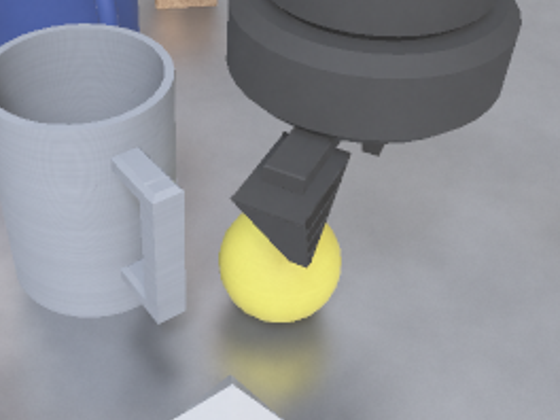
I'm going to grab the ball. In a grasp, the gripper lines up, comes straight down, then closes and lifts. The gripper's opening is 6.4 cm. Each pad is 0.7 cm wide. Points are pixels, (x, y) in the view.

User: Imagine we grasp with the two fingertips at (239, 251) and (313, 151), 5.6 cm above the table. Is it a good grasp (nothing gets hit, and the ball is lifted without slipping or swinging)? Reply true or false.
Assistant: false
